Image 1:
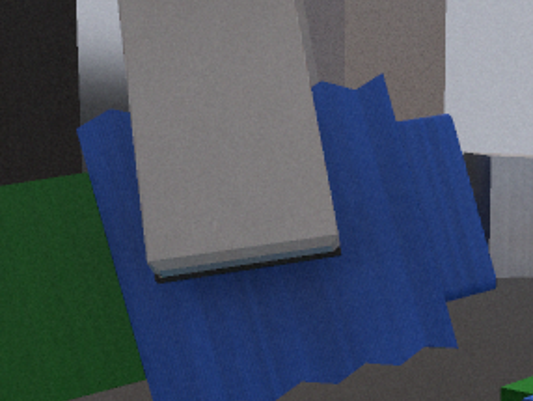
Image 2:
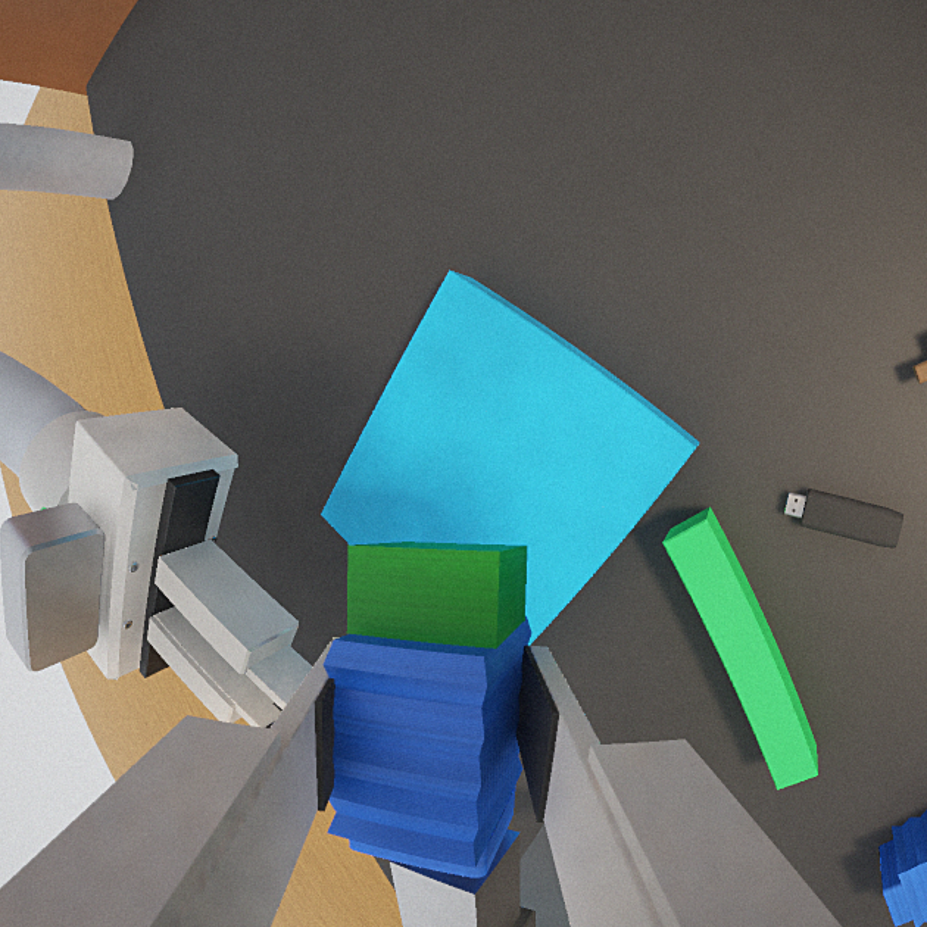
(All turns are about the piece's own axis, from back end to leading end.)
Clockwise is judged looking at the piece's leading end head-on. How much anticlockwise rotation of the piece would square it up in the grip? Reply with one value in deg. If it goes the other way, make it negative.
-18
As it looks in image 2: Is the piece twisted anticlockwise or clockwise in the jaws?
clockwise
